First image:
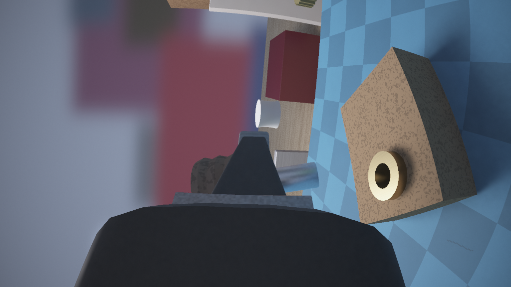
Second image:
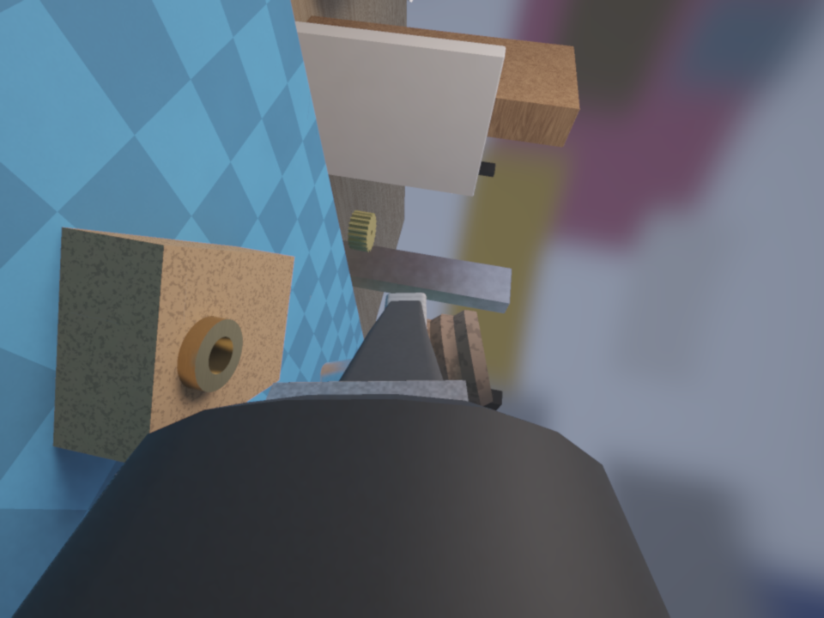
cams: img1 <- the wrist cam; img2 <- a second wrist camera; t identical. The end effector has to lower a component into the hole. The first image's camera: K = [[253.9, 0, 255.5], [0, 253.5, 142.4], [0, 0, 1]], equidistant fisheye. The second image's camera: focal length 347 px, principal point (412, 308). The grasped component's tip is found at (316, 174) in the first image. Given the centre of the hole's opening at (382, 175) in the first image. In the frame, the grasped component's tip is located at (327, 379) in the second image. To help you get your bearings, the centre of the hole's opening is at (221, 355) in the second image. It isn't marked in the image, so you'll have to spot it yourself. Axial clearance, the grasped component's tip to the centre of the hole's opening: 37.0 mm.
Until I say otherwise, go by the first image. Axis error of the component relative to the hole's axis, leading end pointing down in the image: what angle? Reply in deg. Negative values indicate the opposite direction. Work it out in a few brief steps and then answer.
Leading end at (316, 174)
50 mm back along its center line: (205, 190)
If it were straight, that would be at (196, 172)
The difference has a component of 18.8 px down in the image
At about 2.36 px/mm, that's 18.8 / 2.36 = 8.0 mm
Its tail end leans asin(8.0 / 50) = 9° that way, so its leading end points up in the image
Answer: -9
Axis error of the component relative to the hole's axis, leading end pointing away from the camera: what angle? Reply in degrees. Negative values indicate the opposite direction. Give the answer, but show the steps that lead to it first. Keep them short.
If it were straight, the component would be seen about 65° from end-on
It's seen about 85° from end-on
Its tail end leans 85 - 65 = 20° away from the camera, so its leading end points toward the camera
Answer: -20
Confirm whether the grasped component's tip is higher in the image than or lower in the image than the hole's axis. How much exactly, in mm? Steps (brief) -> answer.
Leading end at (316, 174), hole at (382, 175)
Gap along the axis ≈ 37.0 mm
Pushed straight in, it lands at (383, 173)
Its miss has a component of 2.1 px up in the image
Scale that way ≈ 2.03 px/mm
Offset = 2.1 / 2.03 = 1.0 mm
Answer: higher, 1.0 mm
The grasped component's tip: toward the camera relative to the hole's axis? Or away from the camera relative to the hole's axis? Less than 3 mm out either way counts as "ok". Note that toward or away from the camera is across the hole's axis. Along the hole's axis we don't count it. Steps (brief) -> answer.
The first image: leading end at (316, 174), hole at (382, 175)
The second image: leading end at (327, 379), hole at (221, 355)
Let g be the gap along the axis, d the offset away from the first image's camera, and s the offset downward in the first image
s ≈ -1.1 mm
In the first image it looks 27.9 mm out along the axis: 0.77 g + 0.63 d = 27.9
In the second image it looks 1.0 mm across the axis (down is positive): -1.0 d + 0.06 s = 1.0
Solving: g = 37.1 mm, d = -1.1 mm
Answer: ok
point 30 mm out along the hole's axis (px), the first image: (330, 176)
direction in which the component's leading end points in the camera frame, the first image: [0.98, -0.16, -0.12]
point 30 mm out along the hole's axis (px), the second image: (307, 372)
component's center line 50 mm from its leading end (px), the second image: (480, 356)
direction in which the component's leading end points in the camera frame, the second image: [-0.97, 0.18, 0.17]
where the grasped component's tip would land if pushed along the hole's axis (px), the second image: (222, 358)
